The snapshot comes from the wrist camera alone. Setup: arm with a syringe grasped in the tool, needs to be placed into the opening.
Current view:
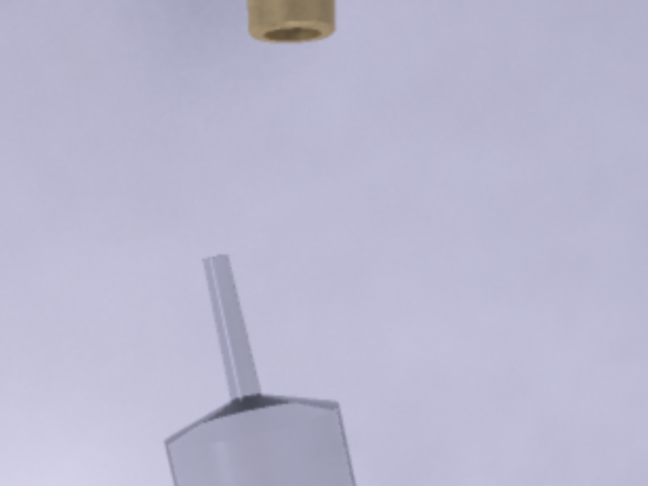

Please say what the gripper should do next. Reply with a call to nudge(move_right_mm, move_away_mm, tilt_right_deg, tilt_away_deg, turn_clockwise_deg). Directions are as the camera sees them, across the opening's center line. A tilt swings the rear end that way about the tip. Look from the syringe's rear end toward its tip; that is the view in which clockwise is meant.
nudge(9.9, -0.1, -10, 0, 0)
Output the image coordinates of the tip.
[215, 256]
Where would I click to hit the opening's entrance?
[292, 34]
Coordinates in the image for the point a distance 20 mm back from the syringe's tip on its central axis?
[251, 421]
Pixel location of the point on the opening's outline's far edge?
[291, 41]
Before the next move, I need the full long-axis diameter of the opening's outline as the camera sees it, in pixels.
59 px
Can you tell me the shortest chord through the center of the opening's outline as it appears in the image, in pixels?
13 px
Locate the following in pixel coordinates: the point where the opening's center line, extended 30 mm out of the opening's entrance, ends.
[301, 297]
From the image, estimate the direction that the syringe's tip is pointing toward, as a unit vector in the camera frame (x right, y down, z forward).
[-0.21, -0.97, -0.11]
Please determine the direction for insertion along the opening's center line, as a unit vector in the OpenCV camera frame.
[-0.04, -0.99, -0.11]
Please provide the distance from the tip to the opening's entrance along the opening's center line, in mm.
25 mm
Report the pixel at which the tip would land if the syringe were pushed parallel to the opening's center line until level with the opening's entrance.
[205, 37]
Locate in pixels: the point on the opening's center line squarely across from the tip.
[299, 253]
